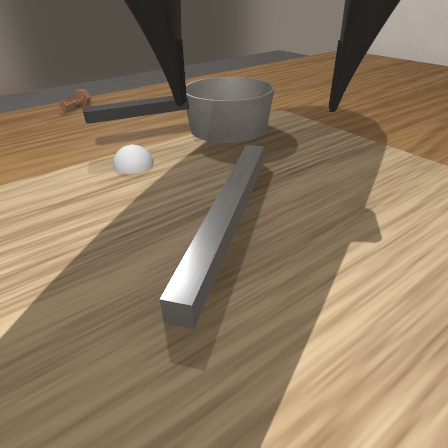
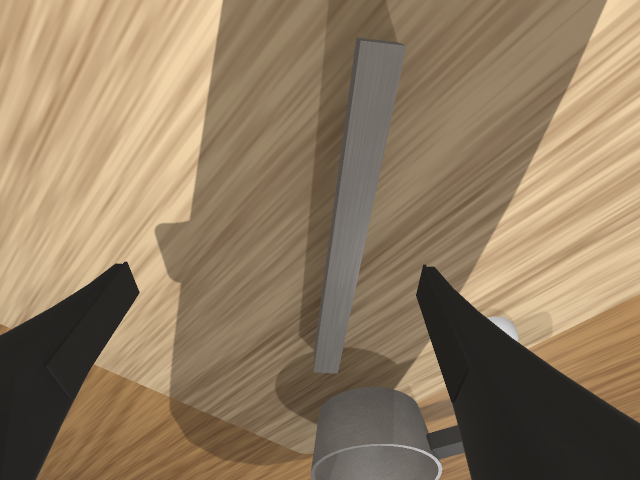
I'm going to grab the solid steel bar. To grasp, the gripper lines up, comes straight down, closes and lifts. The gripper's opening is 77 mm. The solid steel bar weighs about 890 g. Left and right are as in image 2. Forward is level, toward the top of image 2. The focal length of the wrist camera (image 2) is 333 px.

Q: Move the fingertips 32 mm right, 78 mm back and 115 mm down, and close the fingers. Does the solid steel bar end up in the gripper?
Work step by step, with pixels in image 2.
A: Open fingertips: (293, 253) and (405, 255)
Their height above the table: 12 mm
Way in: clear.
The fingers overlap it by 10 mm from their tips.
Width at the pads: 21 mm
Once gripped, the pads press on it head-on.
Weight: about 890 g
Center of mass: (344, 250), 2 mm horizontally from the middle of where it's gripped
The pads can hold that.
Answer: Yes.
